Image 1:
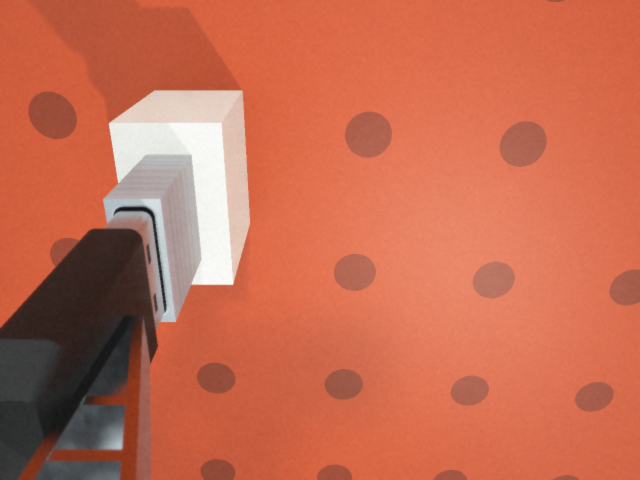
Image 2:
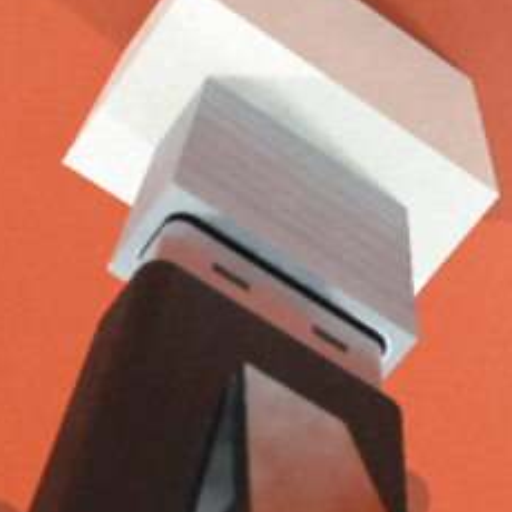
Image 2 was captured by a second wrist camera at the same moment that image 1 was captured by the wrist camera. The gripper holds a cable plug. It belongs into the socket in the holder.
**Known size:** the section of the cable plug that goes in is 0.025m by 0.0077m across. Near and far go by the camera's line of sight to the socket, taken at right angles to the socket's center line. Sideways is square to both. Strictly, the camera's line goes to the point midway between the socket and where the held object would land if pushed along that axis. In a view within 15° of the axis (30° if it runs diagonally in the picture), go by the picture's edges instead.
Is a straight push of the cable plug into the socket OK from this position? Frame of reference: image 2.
Yes. It's lined up and straight, so guide it straight in.
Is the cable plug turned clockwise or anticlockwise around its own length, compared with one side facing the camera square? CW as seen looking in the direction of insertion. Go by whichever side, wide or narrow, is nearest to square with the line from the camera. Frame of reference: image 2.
clockwise
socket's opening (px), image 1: (141, 263)
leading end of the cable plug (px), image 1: (140, 267)
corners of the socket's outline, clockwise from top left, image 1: (112, 206), (153, 206), (167, 315), (130, 315)
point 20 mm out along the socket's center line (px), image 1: (109, 315)
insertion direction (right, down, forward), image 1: [0.00, -0.42, 0.91]
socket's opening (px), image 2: (264, 305)
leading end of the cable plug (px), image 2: (261, 311)
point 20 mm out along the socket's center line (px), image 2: (247, 424)
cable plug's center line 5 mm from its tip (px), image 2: (257, 337)
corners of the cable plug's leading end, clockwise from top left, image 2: (173, 212), (389, 349), (343, 403), (129, 271)
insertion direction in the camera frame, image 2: [-0.01, -0.38, 0.92]
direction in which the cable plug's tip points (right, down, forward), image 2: [-0.02, -0.38, 0.92]
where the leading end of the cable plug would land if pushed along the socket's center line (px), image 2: (262, 305)
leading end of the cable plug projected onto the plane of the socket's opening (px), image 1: (141, 264)
